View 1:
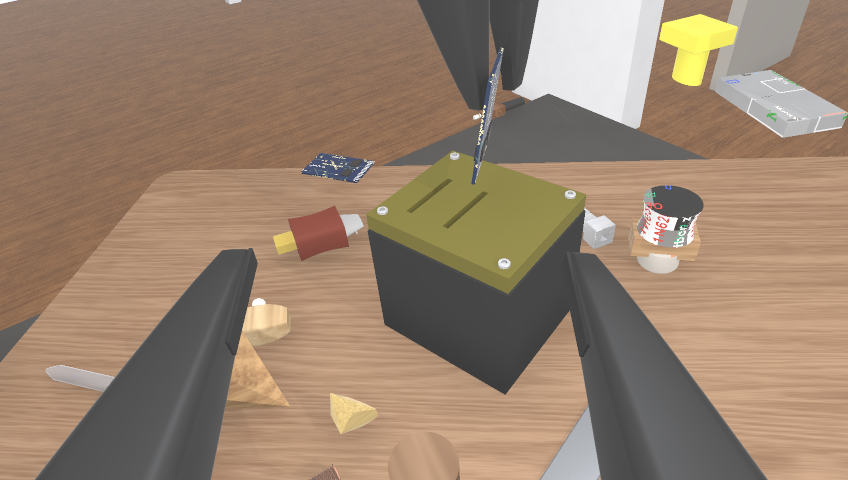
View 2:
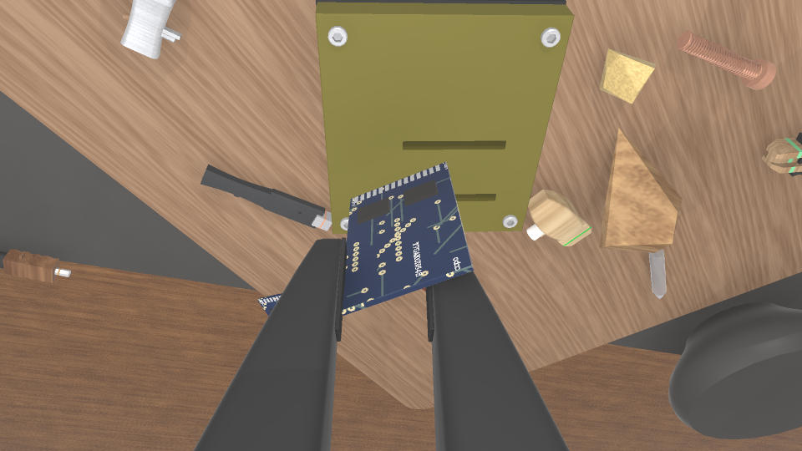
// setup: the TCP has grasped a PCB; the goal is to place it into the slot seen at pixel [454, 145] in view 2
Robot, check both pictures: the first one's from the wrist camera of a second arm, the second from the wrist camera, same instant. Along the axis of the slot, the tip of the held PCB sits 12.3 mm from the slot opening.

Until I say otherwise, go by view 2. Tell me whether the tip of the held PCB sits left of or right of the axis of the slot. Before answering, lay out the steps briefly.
Leading end at x=398, y=182, slot at x=454, y=145
Gap along the axis ≈ 12.3 mm
Pushed straight in, it lands at x=396, y=158
Its miss has a component of 59.4 px left
Scale that way ≈ 3.2 px/mm
Offset = 59.4 / 3.2 = 18.6 mm
Final answer: left
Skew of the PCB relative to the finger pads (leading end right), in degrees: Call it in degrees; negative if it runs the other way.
-1
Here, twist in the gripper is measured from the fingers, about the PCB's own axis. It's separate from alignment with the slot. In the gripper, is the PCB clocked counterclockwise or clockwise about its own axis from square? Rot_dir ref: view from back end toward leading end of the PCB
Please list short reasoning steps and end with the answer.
Across its leading end, its midline runs from x=351, y=200 to x=446, y=163
Square in the fingers, that would run from x=346, y=182 to x=449, y=182
So it's rolled about 24° counterclockwise
Final answer: counterclockwise
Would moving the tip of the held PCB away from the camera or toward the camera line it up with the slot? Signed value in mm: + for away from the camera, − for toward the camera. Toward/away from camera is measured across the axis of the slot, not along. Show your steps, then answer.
View 2: leading end at x=398, y=182, slot at x=454, y=145
View 1: leading end at x=479, y=165, slot at x=466, y=209
Let g be the gap along the axis, d the offset away from view 2's camera, and s the offset to the right in view 2
s ≈ -18.6 mm
In view 2 it looks 6.6 mm out along the axis: 0.56 g + 0.82 d + 0.08 s = 6.6
In view 1 it looks 20.2 mm out along the axis: 0.81 g + 0.25 d - 0.54 s = 20.2
Solving: g = 12.0 mm, d = 1.6 mm
Final answer: -1.6
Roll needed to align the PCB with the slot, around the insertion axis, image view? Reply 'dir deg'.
cw 24
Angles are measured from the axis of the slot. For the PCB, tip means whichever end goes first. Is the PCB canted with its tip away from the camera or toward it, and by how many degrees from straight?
Tip away from the camera, 9°
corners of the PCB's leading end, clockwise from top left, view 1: x=483, y=147, x=486, y=148, x=474, y=185, x=471, y=184
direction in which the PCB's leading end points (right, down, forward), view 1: [-0.07, 0.72, 0.69]
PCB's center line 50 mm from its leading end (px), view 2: x=405, y=289
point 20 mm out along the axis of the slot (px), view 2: x=463, y=184
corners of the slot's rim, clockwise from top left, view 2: x=402, y=141, x=506, y=140, x=504, y=149, x=402, y=149
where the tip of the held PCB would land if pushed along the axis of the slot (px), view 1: x=479, y=187
